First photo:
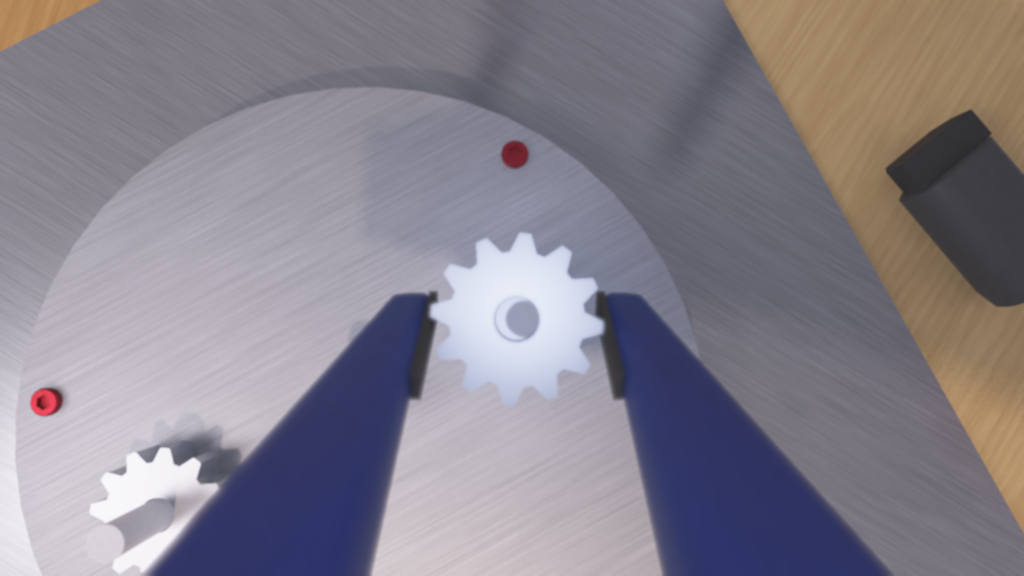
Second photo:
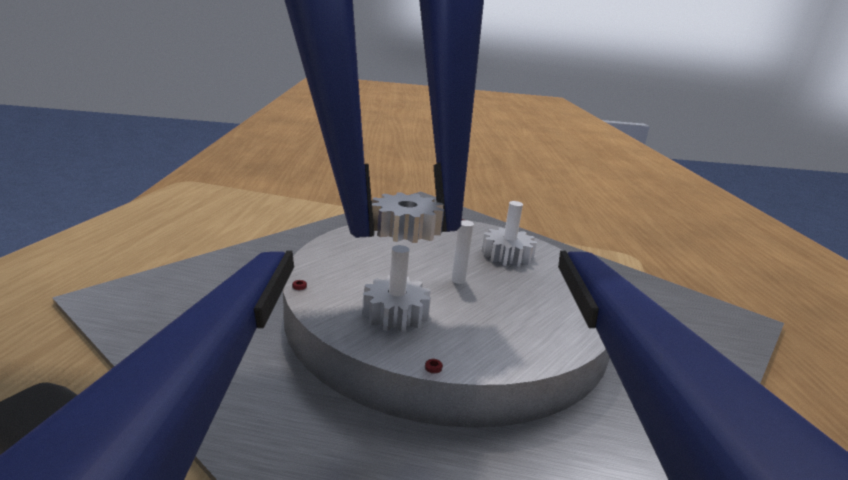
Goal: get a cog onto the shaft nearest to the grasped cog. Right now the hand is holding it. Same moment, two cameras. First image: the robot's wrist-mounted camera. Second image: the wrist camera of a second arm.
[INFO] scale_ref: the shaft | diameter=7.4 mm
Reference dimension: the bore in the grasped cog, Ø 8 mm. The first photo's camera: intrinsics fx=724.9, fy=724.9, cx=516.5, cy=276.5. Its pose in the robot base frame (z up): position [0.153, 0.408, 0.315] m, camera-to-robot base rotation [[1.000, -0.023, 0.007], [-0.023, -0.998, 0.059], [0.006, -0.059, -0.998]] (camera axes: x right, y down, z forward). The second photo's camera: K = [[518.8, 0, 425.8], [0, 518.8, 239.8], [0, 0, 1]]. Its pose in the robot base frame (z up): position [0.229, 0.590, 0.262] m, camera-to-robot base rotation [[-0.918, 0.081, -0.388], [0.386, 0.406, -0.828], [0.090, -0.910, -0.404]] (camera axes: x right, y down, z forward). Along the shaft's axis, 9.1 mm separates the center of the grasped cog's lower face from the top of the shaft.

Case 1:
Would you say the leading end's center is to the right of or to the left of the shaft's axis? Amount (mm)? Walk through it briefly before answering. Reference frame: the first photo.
Leading end at (516, 318), shaft at (524, 318)
Gap along the axis ≈ 9.1 mm
Pushed straight on, it lands at (516, 318)
Its miss has a component of 7.8 px to the left
Scale that way ≈ 5.02 px/mm
Offset = 7.8 / 5.02 = 1.6 mm
=> left, 1.6 mm
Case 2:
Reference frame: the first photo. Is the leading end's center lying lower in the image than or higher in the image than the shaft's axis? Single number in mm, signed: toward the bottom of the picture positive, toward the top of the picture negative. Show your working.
Leading end at (516, 318), shaft at (524, 318)
Gap along the axis ≈ 9.1 mm
Pushed straight on, it lands at (516, 318)
Its miss has a component of 0.5 px toward the top of the picture
Scale that way ≈ 5.03 px/mm
Offset = 0.5 / 5.03 = 0.1 mm
=> -0.1
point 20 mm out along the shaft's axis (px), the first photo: (526, 318)
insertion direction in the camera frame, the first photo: [-0.01, 0.06, 1.00]
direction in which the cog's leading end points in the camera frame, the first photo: [0.00, 0.04, 1.00]
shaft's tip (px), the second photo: (400, 248)
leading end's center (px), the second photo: (405, 228)
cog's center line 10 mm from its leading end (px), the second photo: (407, 205)
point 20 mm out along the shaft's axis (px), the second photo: (404, 204)
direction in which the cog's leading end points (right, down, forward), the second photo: [-0.09, 0.92, 0.39]
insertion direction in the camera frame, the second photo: [-0.09, 0.91, 0.40]
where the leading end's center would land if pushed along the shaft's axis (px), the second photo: (404, 248)
